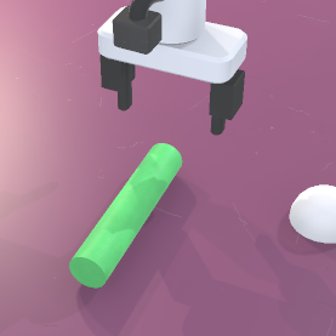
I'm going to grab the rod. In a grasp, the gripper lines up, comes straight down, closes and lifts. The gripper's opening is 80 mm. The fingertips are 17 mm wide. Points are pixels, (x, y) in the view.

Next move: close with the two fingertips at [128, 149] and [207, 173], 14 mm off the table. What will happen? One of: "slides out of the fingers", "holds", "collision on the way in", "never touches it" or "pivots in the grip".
holds
